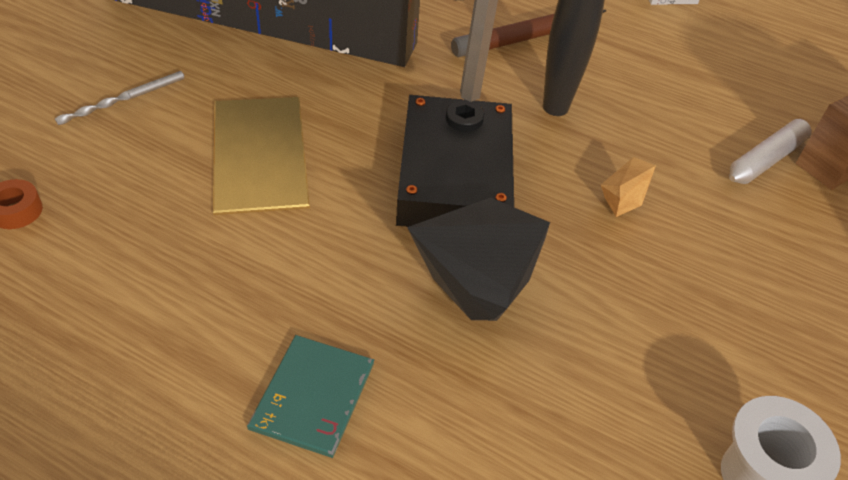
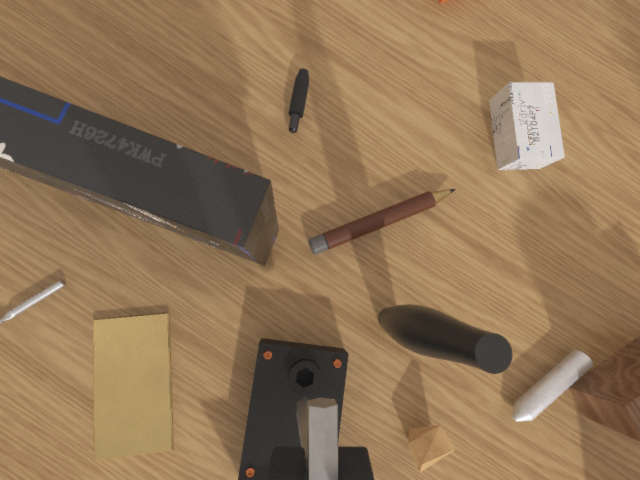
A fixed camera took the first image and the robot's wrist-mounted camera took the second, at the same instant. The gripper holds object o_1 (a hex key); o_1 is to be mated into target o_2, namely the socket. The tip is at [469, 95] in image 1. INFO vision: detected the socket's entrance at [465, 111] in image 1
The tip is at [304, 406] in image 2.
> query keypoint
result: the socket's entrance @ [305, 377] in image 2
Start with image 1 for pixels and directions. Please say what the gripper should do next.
Turn the hex key 8° clockwise, as seen from its back end. Shift the hex key 0.09 cm left and 0.87 cm away from the camera. Then slide it straight in.
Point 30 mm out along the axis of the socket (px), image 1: [473, 55]
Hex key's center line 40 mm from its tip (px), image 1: [483, 12]
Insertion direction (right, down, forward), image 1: [-0.07, 0.65, 0.75]
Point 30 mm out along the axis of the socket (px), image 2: [308, 396]
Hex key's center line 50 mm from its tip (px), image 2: [316, 462]
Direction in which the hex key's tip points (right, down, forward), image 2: [-0.12, 0.12, 0.99]
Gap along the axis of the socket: 1.59 cm
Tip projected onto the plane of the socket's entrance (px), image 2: [303, 396]
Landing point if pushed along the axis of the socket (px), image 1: [465, 124]
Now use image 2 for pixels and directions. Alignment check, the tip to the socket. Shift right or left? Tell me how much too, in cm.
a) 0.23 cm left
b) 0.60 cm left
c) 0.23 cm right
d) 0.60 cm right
c
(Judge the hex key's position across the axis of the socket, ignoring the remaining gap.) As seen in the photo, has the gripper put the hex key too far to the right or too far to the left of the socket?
It has put it too far to the left.
